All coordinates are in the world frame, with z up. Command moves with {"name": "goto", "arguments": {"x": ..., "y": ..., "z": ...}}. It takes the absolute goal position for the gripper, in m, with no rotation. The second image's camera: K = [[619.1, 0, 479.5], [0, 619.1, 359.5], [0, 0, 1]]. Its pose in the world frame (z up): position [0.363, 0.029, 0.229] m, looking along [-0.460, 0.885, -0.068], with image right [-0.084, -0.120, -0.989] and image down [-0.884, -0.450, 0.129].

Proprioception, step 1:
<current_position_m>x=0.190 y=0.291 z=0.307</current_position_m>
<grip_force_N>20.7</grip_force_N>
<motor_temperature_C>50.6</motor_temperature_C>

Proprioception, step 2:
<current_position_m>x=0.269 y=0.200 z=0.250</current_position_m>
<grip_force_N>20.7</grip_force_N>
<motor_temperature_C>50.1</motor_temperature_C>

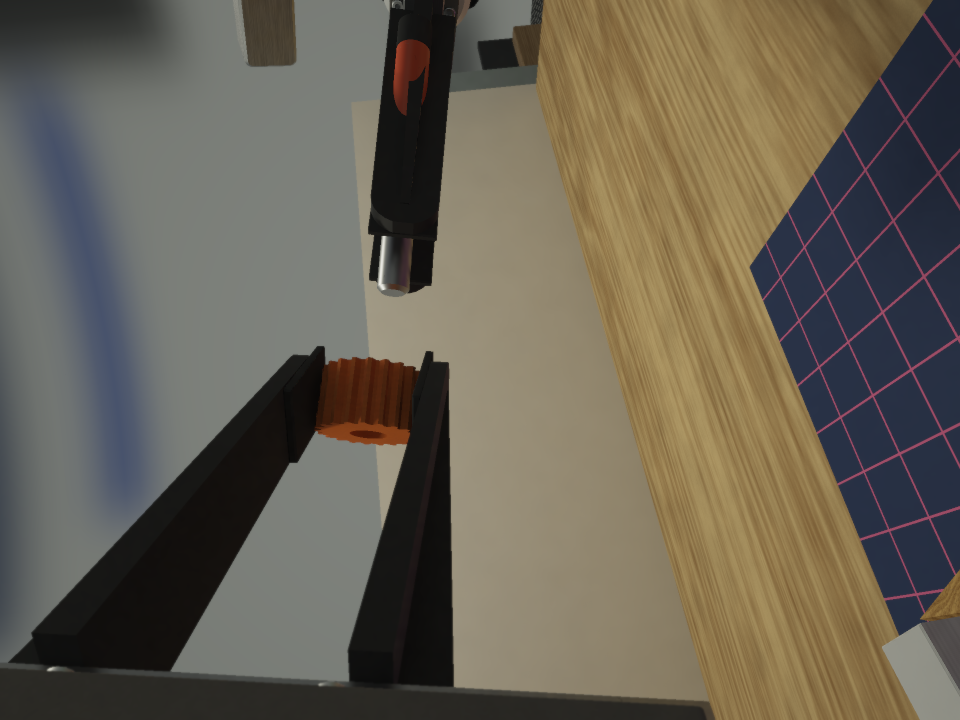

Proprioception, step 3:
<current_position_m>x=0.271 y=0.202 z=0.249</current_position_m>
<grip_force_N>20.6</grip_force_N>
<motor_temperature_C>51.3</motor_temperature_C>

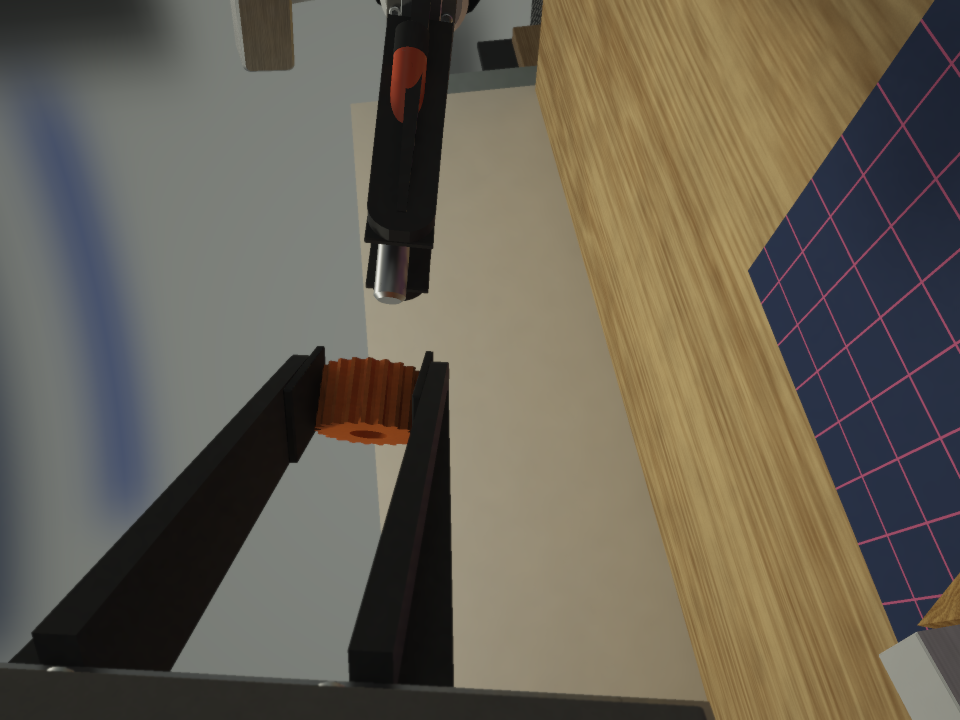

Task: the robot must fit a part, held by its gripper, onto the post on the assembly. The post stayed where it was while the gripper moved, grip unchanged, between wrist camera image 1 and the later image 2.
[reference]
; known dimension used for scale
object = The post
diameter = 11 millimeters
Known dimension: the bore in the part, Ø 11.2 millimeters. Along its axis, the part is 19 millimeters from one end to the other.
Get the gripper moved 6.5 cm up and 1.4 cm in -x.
{"name": "goto", "arguments": {"x": 0.257, "y": 0.202, "z": 0.314}}
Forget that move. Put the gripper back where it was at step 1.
{"name": "goto", "arguments": {"x": 0.190, "y": 0.291, "z": 0.307}}
